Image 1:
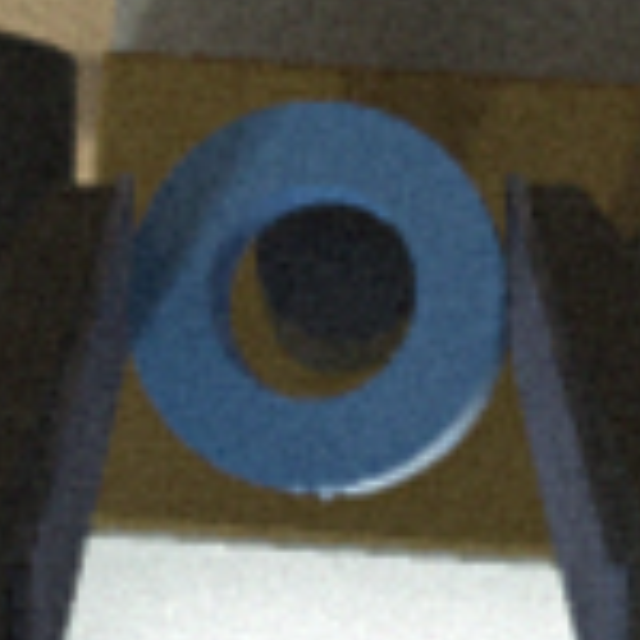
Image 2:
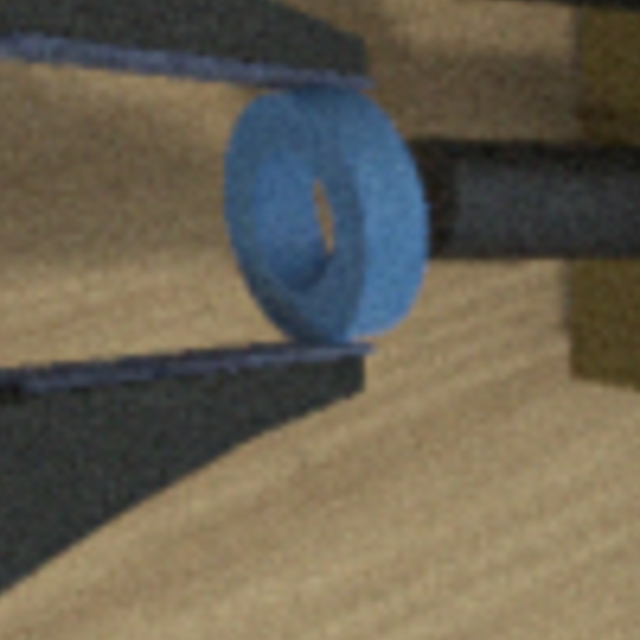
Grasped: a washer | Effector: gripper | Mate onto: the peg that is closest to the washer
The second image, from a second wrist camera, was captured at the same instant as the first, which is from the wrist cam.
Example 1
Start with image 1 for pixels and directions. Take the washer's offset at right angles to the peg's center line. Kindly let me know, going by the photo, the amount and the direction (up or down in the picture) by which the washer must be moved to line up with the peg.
Up, 3.6 mm
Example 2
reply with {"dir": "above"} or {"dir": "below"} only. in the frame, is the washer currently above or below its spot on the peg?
{"dir": "below"}
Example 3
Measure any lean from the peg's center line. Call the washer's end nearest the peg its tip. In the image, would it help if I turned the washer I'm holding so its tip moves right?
No
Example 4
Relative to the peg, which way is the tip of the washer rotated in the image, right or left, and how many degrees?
Right, 10 degrees
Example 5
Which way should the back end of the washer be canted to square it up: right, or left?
It should be canted right.
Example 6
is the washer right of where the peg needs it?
no
